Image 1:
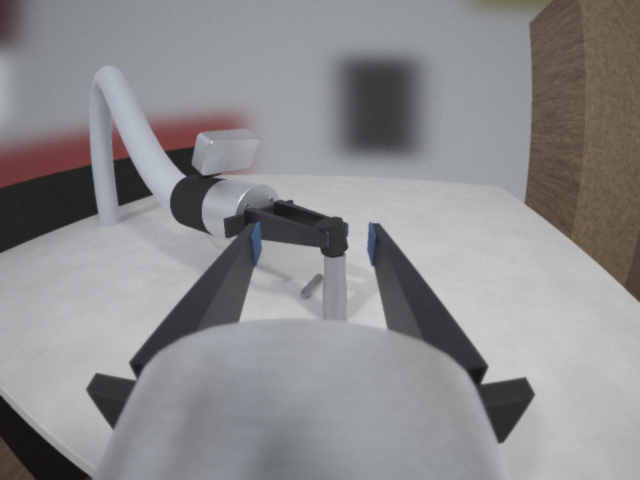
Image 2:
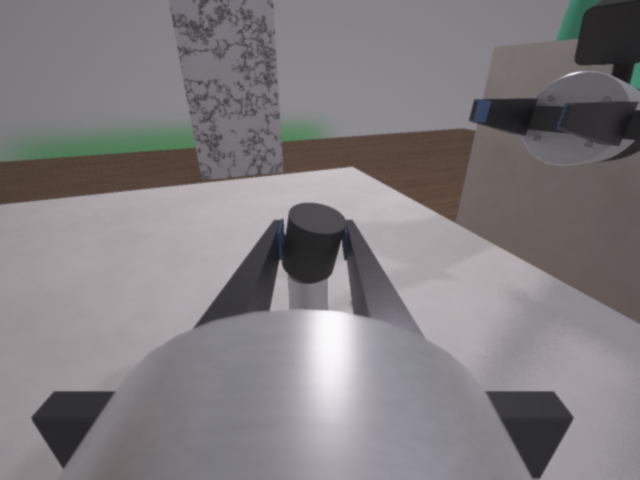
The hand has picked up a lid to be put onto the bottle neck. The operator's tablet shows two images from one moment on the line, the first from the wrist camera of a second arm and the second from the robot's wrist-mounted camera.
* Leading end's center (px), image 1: (334, 249)
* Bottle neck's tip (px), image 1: (334, 253)
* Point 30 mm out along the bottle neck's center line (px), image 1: (334, 220)
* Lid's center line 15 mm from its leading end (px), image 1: (331, 233)
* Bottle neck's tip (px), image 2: (307, 271)
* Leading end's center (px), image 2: (307, 264)
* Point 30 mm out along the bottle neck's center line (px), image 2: (306, 212)
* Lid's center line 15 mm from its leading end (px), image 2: (313, 238)
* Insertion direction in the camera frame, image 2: [0.00, 0.88, 0.47]
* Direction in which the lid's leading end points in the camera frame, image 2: [-0.19, 0.81, 0.56]
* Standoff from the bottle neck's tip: 4 mm
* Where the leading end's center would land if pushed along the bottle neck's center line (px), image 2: (307, 271)
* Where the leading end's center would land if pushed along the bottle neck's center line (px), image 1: (334, 253)

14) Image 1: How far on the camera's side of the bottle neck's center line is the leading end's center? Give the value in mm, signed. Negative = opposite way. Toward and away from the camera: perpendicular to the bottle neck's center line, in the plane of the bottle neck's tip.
0

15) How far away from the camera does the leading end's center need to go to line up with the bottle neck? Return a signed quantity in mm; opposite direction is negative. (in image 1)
0

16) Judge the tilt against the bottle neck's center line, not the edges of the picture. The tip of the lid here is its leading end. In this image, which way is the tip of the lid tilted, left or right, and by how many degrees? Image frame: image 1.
Right, 12 degrees

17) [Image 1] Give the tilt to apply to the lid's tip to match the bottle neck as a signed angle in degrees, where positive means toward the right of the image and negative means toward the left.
-12°

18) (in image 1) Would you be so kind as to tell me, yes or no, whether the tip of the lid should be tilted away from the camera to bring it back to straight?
No
